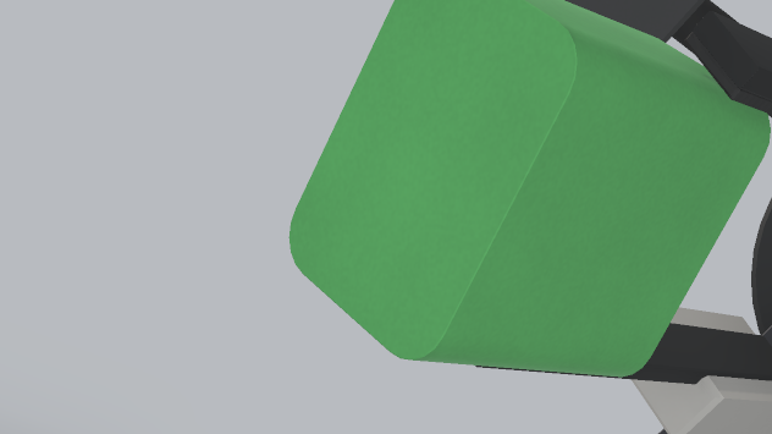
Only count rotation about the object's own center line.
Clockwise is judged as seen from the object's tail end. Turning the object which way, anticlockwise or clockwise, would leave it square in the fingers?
anticlockwise
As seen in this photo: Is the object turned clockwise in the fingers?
no
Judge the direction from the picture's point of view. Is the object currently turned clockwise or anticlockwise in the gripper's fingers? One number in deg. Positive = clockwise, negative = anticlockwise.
-17
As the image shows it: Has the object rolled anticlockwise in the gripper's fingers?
yes
